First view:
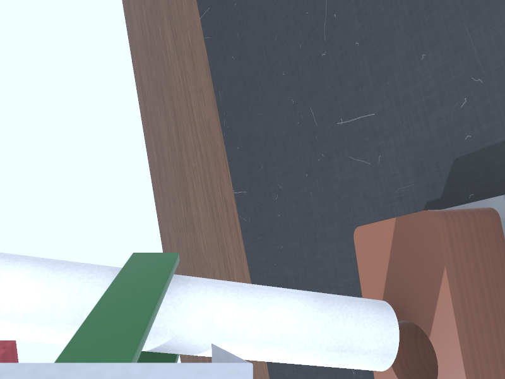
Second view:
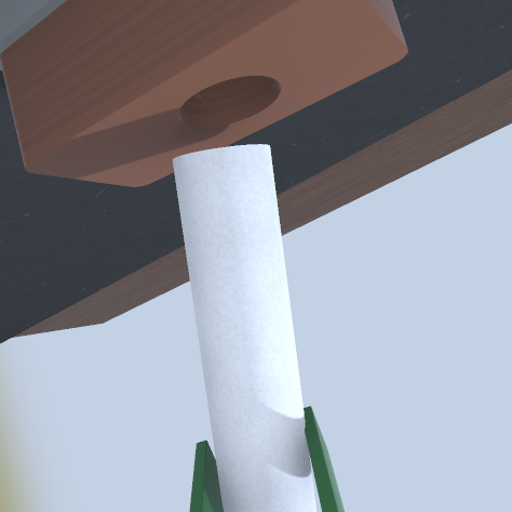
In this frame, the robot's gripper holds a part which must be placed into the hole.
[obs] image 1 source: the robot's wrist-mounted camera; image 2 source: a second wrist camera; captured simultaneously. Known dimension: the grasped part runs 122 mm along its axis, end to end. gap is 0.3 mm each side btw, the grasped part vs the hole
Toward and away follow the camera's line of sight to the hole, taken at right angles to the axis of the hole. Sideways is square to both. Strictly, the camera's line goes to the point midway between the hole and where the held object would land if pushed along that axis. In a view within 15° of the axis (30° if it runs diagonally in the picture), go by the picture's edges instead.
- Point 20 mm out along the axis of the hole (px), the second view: (253, 189)
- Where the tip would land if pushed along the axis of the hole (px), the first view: (398, 331)

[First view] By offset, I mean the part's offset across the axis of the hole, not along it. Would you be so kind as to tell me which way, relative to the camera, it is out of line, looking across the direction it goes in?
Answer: Away from the camera

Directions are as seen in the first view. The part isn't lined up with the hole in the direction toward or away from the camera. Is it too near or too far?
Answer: Too far
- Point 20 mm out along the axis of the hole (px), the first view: (361, 367)
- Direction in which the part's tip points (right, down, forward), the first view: [0.96, 0.17, 0.24]
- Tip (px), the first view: (380, 335)

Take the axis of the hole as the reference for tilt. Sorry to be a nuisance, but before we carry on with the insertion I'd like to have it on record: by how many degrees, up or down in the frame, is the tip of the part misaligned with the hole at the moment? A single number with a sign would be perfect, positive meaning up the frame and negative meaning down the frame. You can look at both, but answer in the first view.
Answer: -14°
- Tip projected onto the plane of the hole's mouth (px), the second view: (212, 122)

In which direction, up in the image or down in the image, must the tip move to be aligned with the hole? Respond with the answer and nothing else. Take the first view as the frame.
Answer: Down

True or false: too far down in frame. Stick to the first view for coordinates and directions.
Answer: False
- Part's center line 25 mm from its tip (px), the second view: (235, 259)
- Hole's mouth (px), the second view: (229, 103)
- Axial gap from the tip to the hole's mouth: 8 mm

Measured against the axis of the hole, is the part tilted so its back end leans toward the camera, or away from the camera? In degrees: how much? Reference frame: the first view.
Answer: 5° away

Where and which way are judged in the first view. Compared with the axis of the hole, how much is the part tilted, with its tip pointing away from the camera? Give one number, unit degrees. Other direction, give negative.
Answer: -5
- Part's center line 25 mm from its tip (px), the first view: (311, 327)
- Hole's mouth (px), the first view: (411, 356)
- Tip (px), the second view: (221, 153)

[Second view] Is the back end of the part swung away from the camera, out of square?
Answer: Yes

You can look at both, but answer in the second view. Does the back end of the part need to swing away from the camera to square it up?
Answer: No
